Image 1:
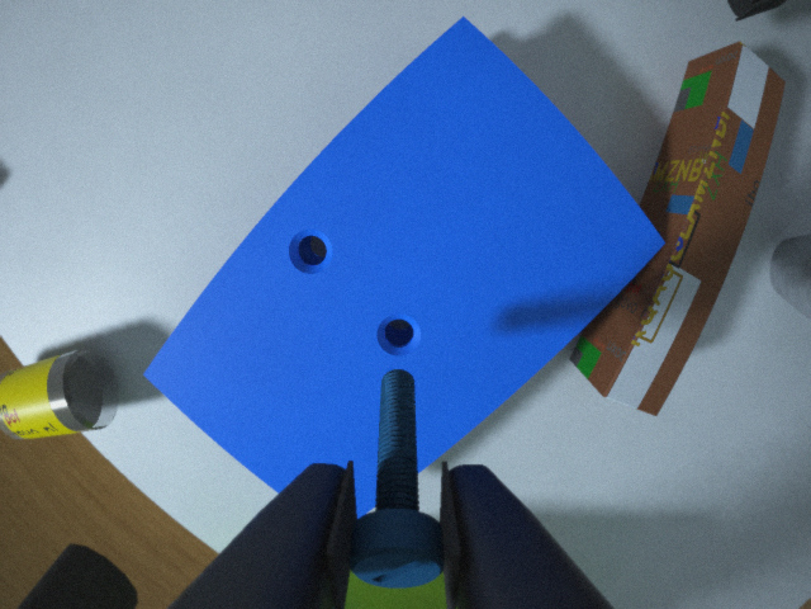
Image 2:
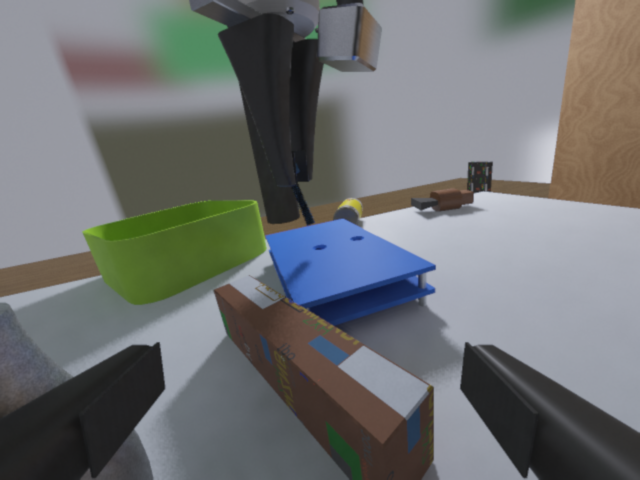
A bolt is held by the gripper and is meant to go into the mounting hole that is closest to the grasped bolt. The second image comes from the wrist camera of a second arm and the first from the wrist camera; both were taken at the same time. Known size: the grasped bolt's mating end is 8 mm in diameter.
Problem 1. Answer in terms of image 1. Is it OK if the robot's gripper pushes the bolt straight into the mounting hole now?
No. Swing the bolt's back end 16° toward the viewer, pivoting on its leading end. Shift the bolt 0.5 mm to the left and 4.8 mm toward the viewer. Then guide it straight in.
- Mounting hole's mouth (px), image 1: [398, 335]
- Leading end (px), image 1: [398, 381]
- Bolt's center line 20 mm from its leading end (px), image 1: [397, 444]
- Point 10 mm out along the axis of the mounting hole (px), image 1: [397, 347]
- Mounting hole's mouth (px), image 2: [319, 247]
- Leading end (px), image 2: [310, 224]
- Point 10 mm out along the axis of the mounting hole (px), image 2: [318, 235]
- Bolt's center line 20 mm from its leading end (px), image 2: [301, 200]
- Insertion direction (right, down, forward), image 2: [0.14, 0.94, 0.32]
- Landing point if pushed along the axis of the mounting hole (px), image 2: [314, 247]
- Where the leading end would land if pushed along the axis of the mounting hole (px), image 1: [399, 351]
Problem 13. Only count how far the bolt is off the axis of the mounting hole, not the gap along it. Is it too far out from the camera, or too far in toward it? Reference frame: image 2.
Too far out from the camera, 2.4 mm.
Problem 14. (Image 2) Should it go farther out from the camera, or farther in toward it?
Farther in toward the camera, 2.4 mm.
